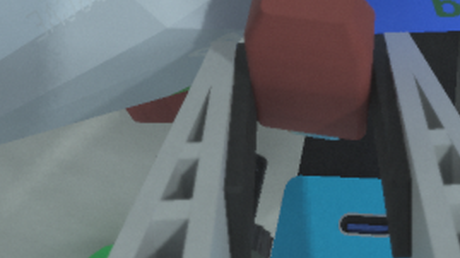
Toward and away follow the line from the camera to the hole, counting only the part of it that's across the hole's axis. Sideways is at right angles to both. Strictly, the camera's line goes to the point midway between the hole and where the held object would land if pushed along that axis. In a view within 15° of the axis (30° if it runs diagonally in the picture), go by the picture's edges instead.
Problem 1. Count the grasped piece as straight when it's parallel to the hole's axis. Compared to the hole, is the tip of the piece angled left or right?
Left.
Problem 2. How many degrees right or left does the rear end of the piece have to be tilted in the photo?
9° left.
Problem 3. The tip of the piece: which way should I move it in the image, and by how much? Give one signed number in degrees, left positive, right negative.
-9°
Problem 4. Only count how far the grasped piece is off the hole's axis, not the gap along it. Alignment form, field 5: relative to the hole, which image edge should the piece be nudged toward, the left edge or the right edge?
Right edge
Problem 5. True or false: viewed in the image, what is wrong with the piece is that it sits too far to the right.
False
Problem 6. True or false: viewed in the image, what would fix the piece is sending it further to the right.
True
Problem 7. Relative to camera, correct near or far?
Near
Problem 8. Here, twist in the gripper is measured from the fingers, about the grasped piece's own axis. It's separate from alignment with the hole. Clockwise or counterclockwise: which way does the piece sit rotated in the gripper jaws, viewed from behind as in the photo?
Clockwise
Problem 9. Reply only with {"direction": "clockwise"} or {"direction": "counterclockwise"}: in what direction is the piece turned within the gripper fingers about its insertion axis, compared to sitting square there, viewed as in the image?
{"direction": "clockwise"}
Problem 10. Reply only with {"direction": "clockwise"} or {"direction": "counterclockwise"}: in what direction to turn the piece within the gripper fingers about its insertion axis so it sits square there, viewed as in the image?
{"direction": "counterclockwise"}
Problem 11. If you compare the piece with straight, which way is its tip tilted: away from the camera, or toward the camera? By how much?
Away from the camera, 12 degrees
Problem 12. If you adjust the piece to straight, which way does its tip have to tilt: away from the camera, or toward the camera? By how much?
Toward the camera, 12 degrees
